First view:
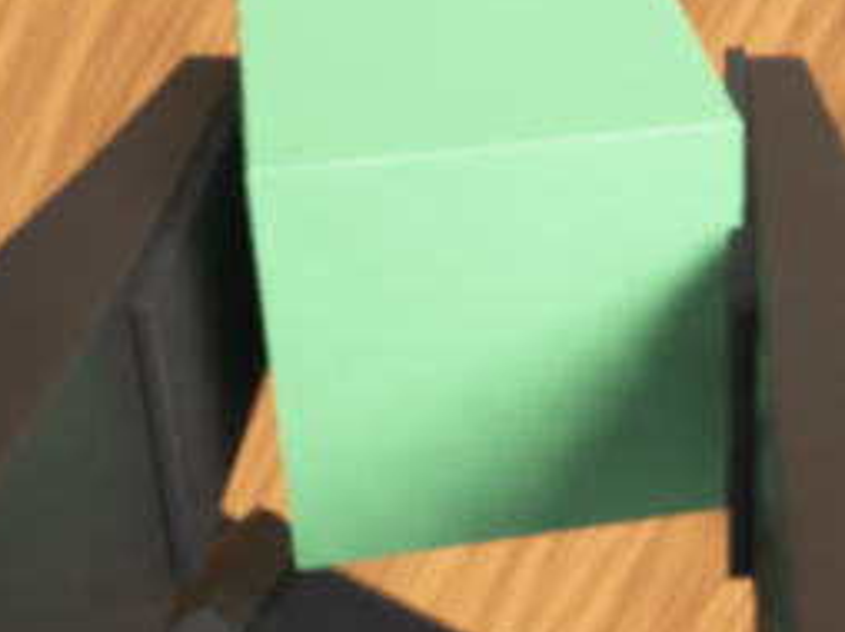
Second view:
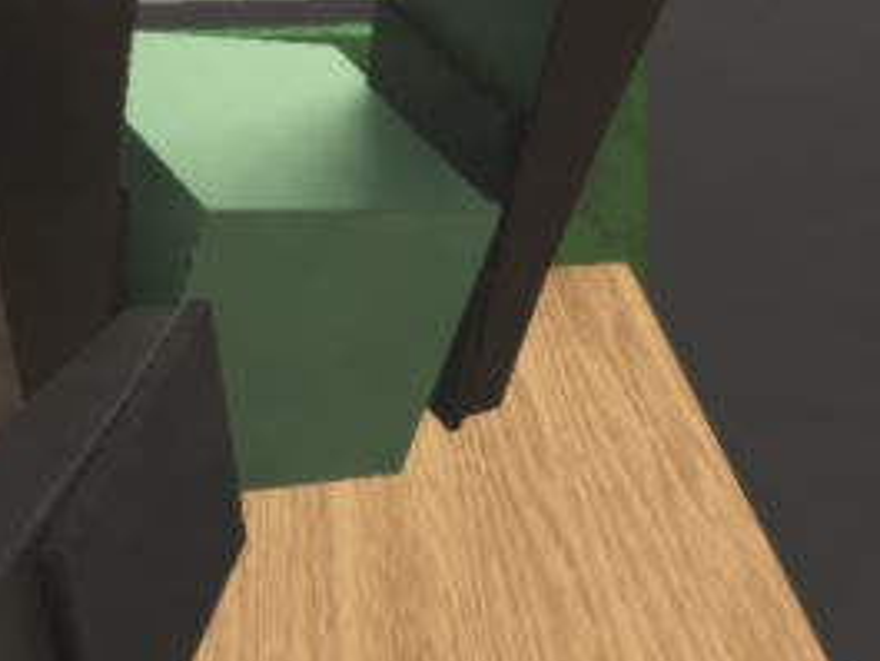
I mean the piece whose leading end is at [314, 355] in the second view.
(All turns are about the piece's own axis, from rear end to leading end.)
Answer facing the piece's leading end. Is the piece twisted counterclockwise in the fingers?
No
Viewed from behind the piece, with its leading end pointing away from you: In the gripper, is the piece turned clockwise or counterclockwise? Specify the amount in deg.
Counterclockwise, 13 degrees
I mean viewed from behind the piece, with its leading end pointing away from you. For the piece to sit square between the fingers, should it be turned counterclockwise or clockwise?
Clockwise
